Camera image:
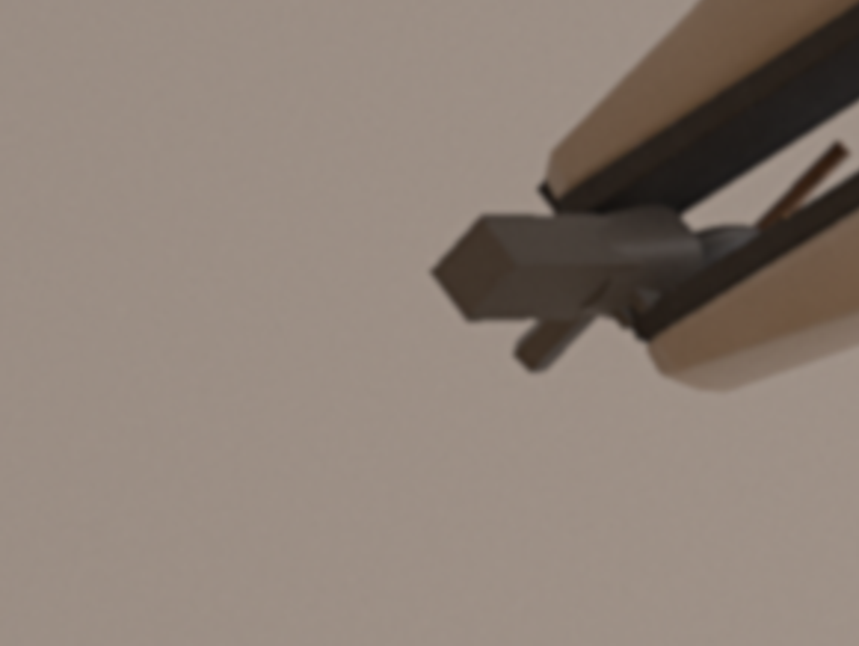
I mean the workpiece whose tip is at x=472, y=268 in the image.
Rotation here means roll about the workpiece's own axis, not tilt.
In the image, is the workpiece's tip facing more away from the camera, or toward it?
Toward
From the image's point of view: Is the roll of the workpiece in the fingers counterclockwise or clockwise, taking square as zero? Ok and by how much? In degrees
7 degrees counterclockwise
